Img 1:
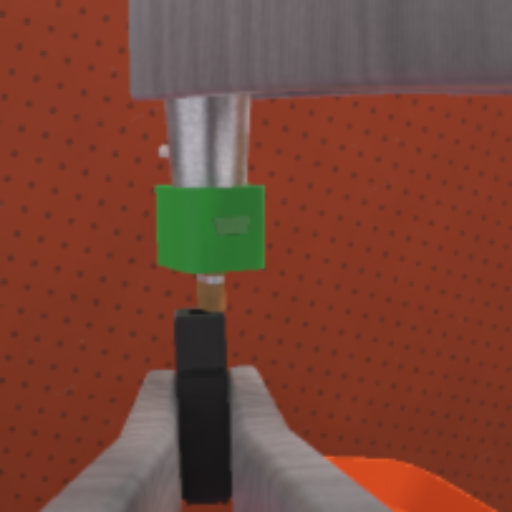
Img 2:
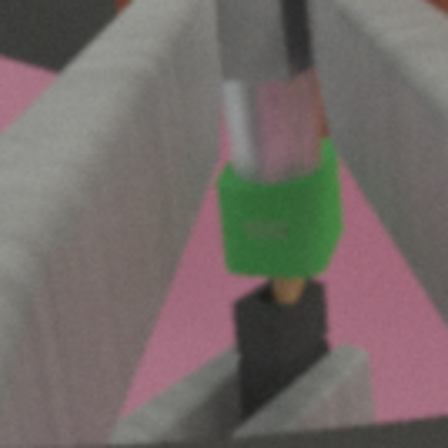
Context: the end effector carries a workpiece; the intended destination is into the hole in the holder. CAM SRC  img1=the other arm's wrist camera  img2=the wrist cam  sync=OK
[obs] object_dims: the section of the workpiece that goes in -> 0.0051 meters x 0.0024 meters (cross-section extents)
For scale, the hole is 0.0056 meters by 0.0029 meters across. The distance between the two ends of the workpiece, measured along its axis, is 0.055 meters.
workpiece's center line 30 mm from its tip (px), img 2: (264, 28)

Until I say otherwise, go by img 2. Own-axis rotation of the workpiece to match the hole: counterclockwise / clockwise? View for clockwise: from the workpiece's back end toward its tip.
clockwise
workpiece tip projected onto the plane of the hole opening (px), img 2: (290, 293)
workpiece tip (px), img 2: (290, 291)
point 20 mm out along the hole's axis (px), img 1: (191, 151)
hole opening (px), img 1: (199, 311)
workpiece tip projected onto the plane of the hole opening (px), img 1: (211, 311)

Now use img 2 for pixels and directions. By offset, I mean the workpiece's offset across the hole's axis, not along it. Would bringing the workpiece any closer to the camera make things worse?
Yes

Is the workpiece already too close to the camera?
Yes
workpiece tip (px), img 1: (211, 308)
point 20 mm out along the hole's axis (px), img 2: (263, 118)

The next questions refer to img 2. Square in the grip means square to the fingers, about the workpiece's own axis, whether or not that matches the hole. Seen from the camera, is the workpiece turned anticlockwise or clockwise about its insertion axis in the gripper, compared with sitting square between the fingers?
Clockwise

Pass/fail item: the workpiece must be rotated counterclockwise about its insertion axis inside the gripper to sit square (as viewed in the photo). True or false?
True
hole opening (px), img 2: (278, 290)
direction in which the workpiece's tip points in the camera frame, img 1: [0.02, 0.99, 0.13]

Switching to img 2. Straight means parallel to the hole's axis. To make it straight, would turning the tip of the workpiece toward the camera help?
Yes

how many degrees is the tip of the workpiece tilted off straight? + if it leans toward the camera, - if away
-3°
